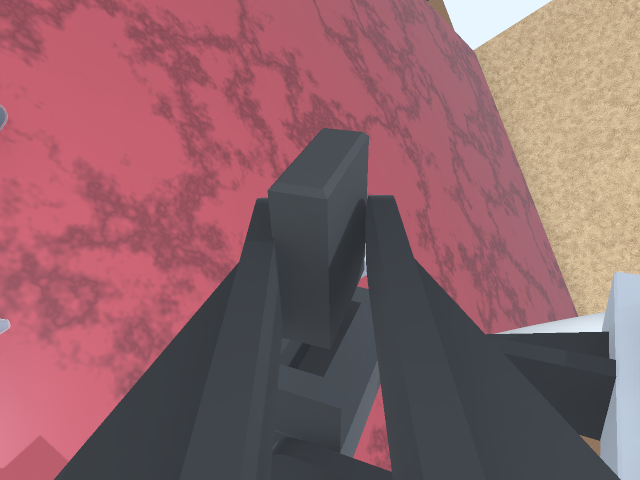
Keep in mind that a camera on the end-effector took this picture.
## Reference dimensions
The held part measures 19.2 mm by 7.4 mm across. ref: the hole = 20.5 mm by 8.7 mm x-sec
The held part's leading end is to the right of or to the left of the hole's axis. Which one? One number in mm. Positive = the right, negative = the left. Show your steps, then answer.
Leading end at (326,304), hole at (321,330)
Gap along the axis ≈ 10.9 mm
Pushed straight in, it lands at (326,353)
Its miss has a component of 4.7 px to the right
Scale that way ≈ 5.6 px/mm
Offset = 4.7 / 5.6 = 0.8 mm
Answer: 0.8
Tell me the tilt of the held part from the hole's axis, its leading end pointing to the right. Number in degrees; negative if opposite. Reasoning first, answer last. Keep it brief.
Leading end at (326,304)
20 mm back along its center line: (324,196)
If it were straight, that would be at (327,192)
The difference has a component of 3.1 px to the left
At about 7.23 px/mm, that's 3.1 / 7.23 = 0.4 mm
Its tail end leans asin(0.4 / 20) = 1° that way, so its leading end points to the right
Answer: 1
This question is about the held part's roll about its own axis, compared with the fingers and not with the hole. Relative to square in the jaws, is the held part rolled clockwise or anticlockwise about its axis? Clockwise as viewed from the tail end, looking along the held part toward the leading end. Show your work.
Across its leading end, its midline runs from (309,300) to (344,308)
Square in the fingers, that would run from (308,304) to (344,304)
So it's rolled about 19° clockwise
Answer: clockwise
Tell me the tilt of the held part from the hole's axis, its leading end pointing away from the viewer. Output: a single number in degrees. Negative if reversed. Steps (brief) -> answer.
If it were straight, the held part would be seen about 51° from end-on
It's seen about 48° from end-on
Its tail end leans 51 - 48 = 3° toward the viewer, so its leading end points away from the viewer
Answer: 3
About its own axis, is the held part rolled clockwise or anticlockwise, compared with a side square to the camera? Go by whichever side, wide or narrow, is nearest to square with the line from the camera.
clockwise
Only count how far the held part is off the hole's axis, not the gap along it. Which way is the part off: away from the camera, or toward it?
toward
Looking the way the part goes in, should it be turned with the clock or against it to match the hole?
With it
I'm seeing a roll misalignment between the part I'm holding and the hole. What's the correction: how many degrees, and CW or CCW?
3° CW
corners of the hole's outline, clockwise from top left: (320,292), (361,302), (323,377), (275,362)
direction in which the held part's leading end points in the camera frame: [0.03, 0.82, 0.57]
